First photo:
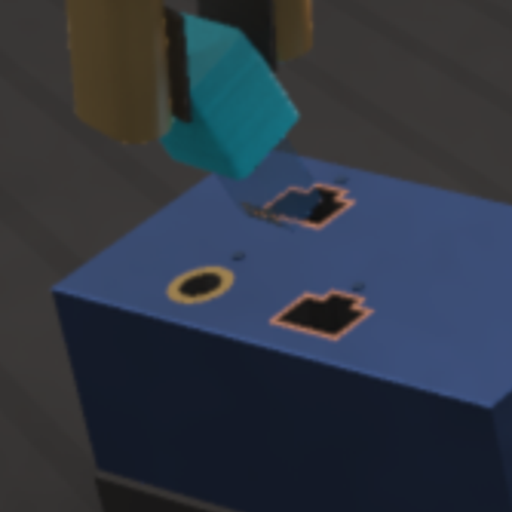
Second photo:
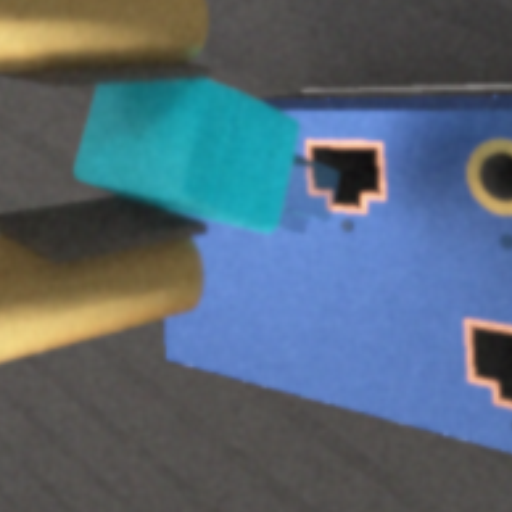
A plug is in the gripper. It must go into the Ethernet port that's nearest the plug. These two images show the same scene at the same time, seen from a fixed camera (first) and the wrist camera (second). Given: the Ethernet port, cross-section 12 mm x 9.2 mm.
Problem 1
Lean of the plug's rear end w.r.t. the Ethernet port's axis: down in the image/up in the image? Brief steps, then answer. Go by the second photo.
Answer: Tip at (297, 190)
30 mm back along its center line: (156, 136)
If it were straight, that would be at (138, 229)
The difference has a component of 85.4 px up in the image
At about 9.38 px/mm, that's 85.4 / 9.38 = 9.1 mm
Its rear end leans asin(9.1 / 30) = 18° that way, so its tip points down in the image
Answer: Up

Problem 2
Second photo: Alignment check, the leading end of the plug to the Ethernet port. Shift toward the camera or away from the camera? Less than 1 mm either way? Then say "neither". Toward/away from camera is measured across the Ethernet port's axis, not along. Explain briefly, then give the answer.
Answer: The second photo: tip at (297, 190), Ethernet port at (344, 169)
The first photo: tip at (282, 207), Ethernet port at (320, 316)
Let g be the gap along the axis, d the offset away from the second photo's camera, and s the offset downward in the second photo
s ≈ 1.4 mm
In the second photo it looks 6.7 mm out along the axis: 0.54 g + 0.84 d - 0.01 s = 6.7
In the first photo it looks 16.8 mm out along the axis: 0.87 g - 0.28 d + 0.41 s = 16.8
Solving: g = 17.6 mm, d = -3.3 mm
Answer: Away

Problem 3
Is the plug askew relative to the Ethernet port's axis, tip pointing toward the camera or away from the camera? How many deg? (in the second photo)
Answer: Away, 8°

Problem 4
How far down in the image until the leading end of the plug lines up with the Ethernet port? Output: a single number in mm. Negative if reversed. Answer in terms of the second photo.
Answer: -1.4
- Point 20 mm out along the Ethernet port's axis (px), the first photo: (294, 199)
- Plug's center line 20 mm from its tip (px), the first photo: (221, 115)
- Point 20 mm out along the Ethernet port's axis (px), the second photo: (266, 187)
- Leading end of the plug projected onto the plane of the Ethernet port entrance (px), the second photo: (365, 173)
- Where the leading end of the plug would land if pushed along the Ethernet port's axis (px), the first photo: (305, 310)
